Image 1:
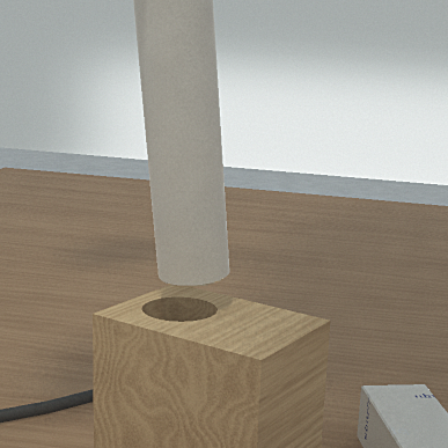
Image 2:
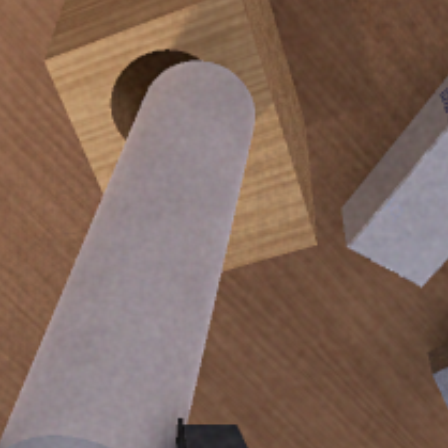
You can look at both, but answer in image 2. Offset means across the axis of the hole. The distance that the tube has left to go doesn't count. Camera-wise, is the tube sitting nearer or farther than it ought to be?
nearer
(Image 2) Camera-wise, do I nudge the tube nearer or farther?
farther
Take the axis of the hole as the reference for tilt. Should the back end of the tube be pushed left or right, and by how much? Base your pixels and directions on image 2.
Right, 6.2°
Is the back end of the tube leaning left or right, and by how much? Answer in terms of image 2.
Left, 6.2°
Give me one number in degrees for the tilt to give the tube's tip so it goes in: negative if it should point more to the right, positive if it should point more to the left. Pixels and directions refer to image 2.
+6.2°
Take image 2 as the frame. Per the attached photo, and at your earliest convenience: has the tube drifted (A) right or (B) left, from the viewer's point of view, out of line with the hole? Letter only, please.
A
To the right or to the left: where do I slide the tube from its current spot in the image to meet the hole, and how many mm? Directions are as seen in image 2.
To the left, 7.0 mm
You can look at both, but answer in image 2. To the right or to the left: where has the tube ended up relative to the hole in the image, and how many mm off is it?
To the right, 7.0 mm
